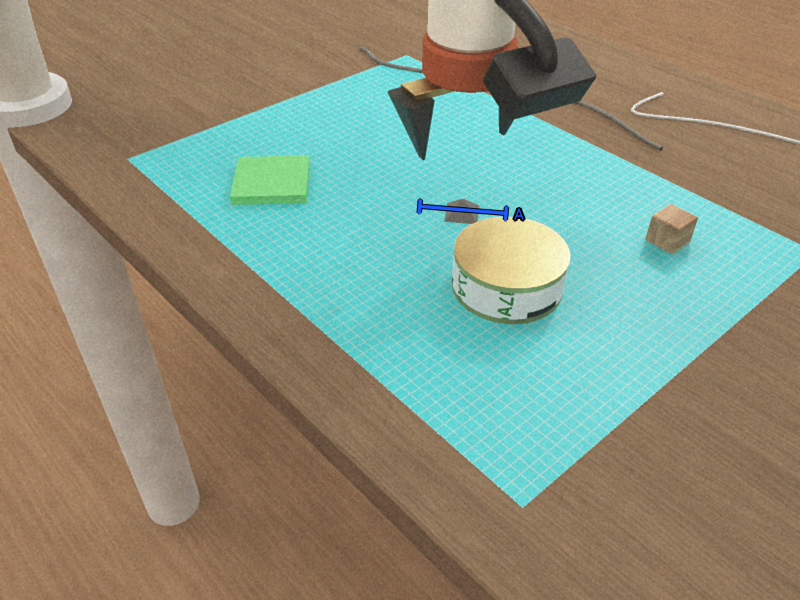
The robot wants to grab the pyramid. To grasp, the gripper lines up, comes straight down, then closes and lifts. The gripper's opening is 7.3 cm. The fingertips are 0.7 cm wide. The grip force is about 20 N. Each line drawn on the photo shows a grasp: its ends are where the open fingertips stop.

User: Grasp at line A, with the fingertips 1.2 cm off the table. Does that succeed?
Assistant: No.

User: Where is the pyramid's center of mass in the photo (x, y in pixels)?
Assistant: [462, 209]
